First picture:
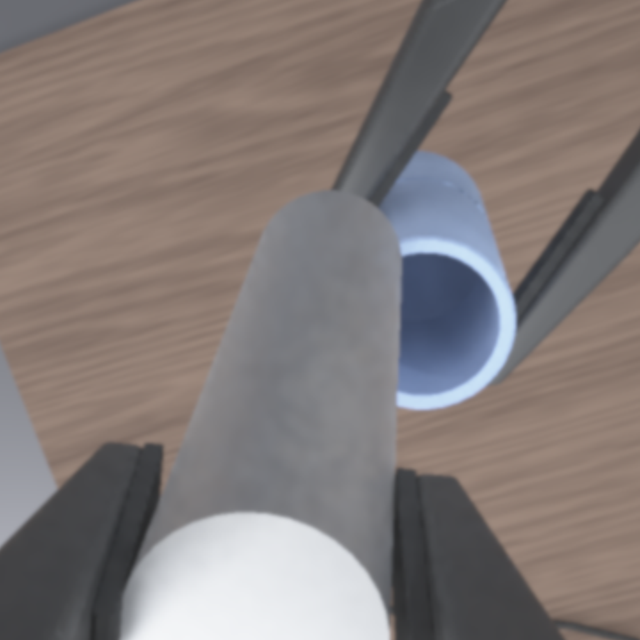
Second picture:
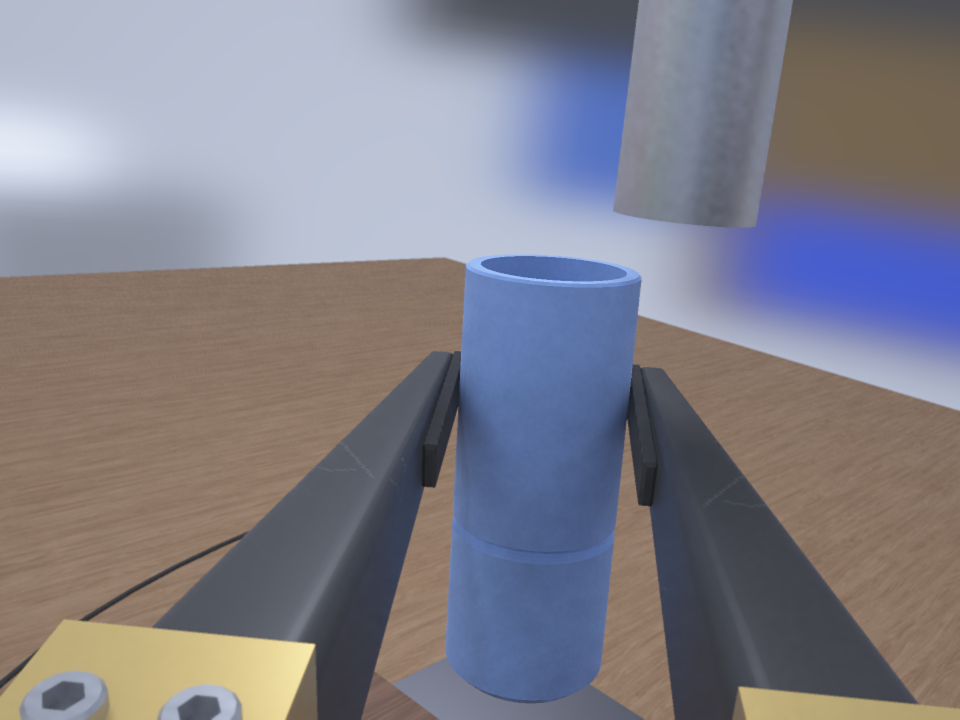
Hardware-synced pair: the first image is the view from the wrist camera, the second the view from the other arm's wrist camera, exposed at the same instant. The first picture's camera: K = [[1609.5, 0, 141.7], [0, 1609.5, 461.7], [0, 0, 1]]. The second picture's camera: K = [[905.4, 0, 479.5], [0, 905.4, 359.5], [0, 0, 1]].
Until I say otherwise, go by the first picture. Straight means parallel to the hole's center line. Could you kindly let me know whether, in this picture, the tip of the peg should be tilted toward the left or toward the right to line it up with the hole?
The tip should be tilted toward the left.
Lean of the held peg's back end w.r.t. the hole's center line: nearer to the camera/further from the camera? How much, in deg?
nearer, 1°
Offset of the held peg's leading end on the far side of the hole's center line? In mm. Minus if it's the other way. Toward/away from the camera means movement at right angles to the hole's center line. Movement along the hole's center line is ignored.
-11.4
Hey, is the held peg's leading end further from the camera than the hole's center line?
no
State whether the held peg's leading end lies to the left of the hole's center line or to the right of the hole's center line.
left
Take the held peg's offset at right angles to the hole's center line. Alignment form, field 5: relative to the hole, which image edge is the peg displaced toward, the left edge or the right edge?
Left edge
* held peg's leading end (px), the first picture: (328, 262)
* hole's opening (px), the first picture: (424, 325)
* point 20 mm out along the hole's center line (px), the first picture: (429, 371)
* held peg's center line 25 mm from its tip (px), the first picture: (317, 315)
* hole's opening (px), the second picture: (553, 267)
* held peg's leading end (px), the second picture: (683, 217)
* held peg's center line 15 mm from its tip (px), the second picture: (700, 100)
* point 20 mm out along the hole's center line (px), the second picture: (565, 118)
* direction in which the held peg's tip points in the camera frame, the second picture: [-0.09, 0.96, 0.25]
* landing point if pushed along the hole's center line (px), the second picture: (676, 278)
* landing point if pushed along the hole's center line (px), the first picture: (330, 246)
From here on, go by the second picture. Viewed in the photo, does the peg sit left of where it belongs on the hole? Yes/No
No
